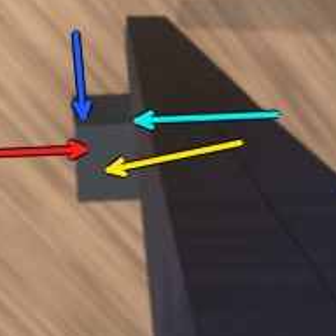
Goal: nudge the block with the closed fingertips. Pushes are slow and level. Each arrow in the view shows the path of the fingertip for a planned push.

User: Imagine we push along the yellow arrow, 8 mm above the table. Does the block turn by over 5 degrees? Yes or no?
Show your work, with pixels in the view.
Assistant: The push goes from [240, 142] to [109, 169].
In the view, it goes mostly left.
The center of mass is at [112, 145].
The push's line passes below the center of mass.
Pushing left, below the center of mass, turns it clockwise.
Answer: Yes
